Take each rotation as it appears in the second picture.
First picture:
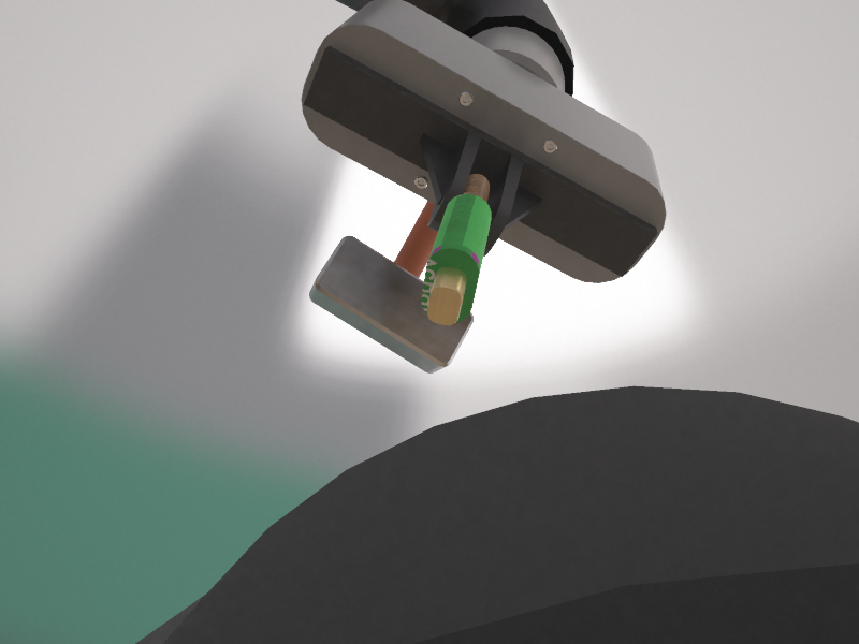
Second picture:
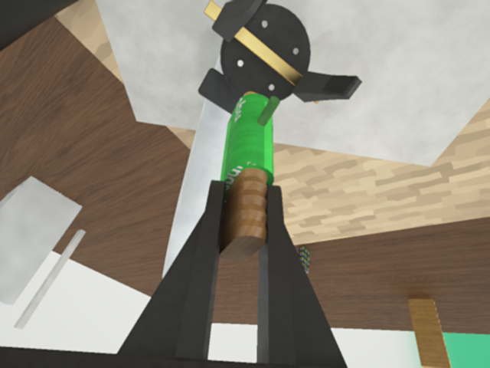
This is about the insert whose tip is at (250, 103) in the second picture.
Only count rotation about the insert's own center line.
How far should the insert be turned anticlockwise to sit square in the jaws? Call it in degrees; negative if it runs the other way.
+19
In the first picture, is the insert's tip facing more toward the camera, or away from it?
toward
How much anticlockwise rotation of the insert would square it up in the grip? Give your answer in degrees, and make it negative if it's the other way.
+19
